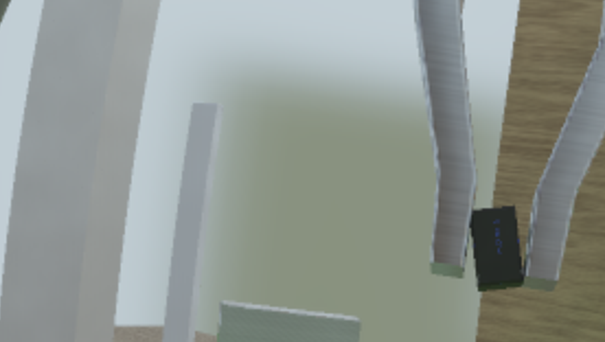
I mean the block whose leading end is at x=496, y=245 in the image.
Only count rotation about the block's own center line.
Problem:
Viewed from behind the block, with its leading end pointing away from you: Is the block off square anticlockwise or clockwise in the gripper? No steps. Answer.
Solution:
clockwise
